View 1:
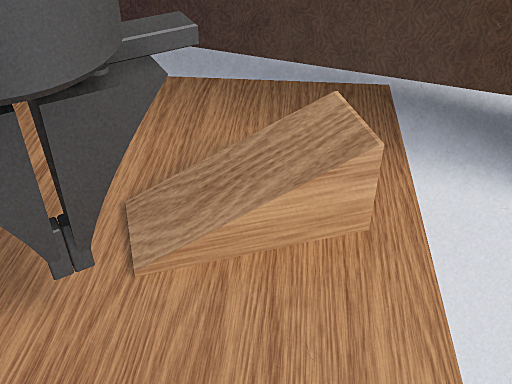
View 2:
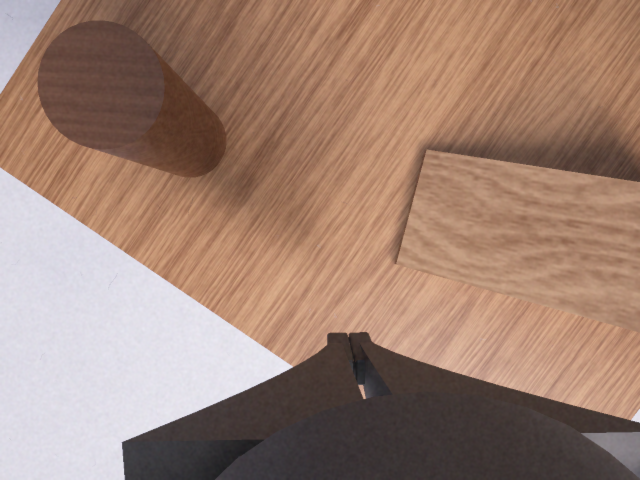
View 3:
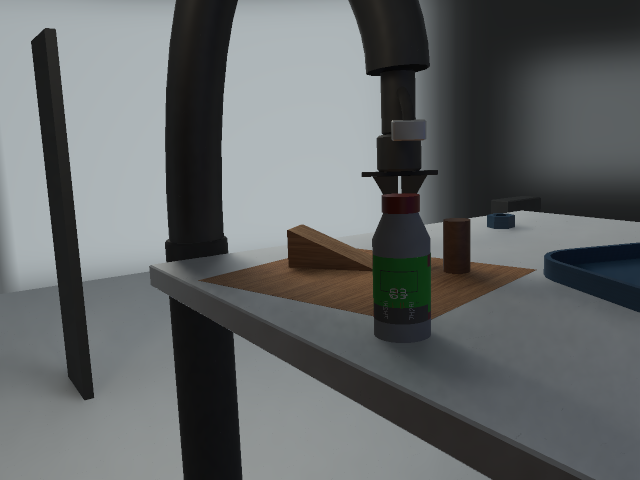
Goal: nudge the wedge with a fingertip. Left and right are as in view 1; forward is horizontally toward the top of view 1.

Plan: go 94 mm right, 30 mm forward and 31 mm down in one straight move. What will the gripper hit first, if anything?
Nothing
